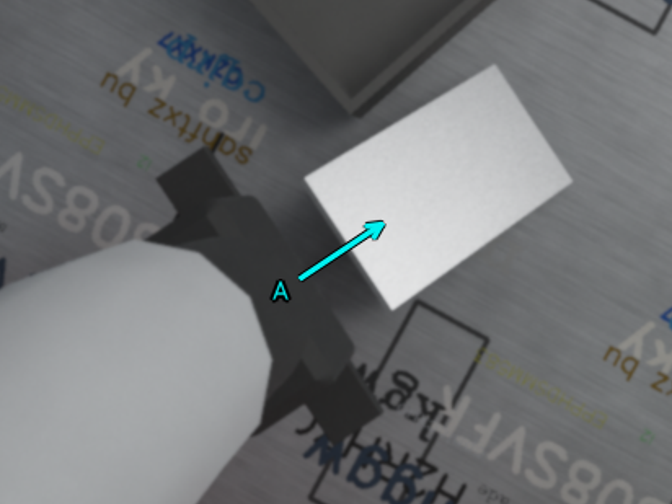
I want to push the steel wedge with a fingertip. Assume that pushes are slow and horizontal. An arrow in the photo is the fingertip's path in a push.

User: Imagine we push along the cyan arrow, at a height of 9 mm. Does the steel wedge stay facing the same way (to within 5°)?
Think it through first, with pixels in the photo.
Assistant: The push goes from (301, 277) to (381, 224).
In the photo, it goes mostly right.
The center of mass is at (418, 198).
The push's line passes through the center of mass.
Pushing right, through the center of mass, slides it with almost no turn.
Answer: Yes
